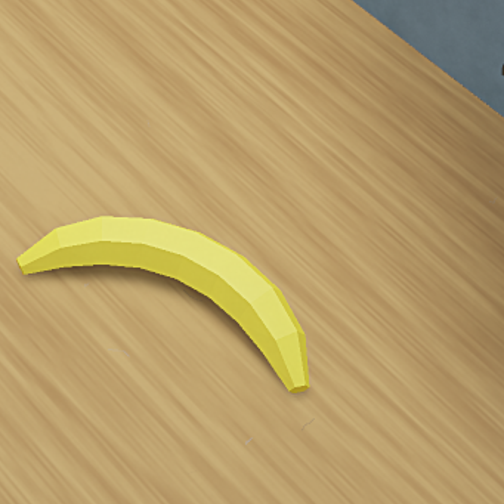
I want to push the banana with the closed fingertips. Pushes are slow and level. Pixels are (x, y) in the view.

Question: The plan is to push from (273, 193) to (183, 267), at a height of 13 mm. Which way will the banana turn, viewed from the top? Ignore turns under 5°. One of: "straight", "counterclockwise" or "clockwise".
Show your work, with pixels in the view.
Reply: In the view, it goes mostly left.
The center of mass is at (180, 271).
The push's line passes through the center of mass.
Pushing left, through the center of mass, slides it with almost no turn.
Answer: straight
